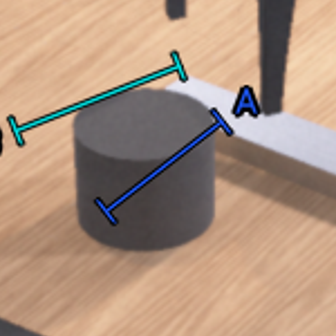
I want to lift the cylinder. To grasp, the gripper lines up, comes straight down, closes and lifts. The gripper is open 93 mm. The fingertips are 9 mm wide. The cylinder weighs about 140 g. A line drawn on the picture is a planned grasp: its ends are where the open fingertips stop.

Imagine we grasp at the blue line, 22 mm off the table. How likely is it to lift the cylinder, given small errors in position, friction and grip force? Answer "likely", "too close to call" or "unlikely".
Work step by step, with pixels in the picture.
Open fingertips: [106, 211] and [221, 121]
Way in: clear.
The fingers overlap it by 26 mm from their tips.
Width at the pads: 63 mm
Once gripped, the pads press on it head-on.
Weight: about 140 g
Center of mass: [144, 168], 4 mm horizontally from the middle of where it's gripped
The pads can hold that.
Answer: likely
